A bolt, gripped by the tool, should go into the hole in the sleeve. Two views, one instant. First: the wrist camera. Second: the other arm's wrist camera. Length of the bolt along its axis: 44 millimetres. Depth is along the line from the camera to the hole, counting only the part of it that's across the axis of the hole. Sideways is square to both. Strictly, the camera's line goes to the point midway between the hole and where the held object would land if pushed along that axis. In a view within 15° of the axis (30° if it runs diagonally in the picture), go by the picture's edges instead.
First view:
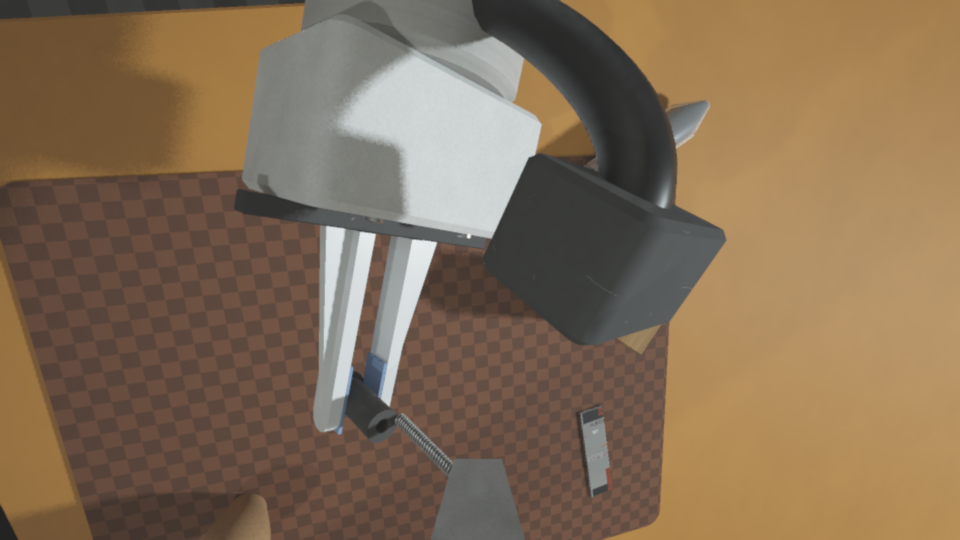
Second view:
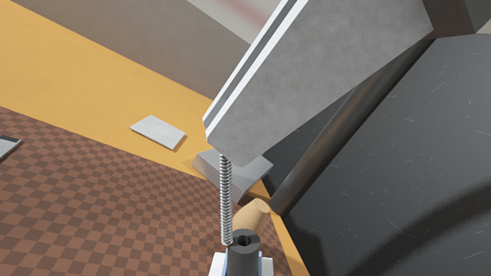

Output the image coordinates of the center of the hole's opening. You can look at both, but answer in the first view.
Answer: [382, 426]
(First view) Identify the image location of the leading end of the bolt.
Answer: [399, 418]
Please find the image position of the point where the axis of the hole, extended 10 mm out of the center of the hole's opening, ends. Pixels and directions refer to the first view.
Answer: [399, 443]
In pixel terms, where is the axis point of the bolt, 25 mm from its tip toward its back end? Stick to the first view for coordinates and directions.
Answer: [447, 466]
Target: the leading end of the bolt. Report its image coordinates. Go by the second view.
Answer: [227, 241]
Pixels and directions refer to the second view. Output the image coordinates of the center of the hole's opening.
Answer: [244, 240]
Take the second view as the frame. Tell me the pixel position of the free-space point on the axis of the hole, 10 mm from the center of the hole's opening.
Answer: [245, 216]
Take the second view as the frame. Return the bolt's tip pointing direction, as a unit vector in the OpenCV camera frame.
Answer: [-0.01, 0.98, 0.22]
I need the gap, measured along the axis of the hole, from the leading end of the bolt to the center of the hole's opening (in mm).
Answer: 0 mm
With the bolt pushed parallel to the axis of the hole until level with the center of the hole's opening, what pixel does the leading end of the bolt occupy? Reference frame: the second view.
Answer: [227, 242]
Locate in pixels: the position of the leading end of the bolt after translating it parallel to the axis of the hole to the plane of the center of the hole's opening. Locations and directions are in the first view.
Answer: [398, 417]
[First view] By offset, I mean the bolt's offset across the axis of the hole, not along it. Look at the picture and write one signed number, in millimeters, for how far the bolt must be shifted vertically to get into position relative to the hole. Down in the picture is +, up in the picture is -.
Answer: +5 mm
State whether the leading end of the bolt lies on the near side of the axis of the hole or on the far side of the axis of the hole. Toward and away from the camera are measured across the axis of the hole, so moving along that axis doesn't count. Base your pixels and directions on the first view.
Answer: Far side
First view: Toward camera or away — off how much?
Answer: 3 mm away from the camera.
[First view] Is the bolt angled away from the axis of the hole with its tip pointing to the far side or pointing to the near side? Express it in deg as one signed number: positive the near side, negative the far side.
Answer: 6
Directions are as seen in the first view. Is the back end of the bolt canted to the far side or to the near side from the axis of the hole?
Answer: Far side
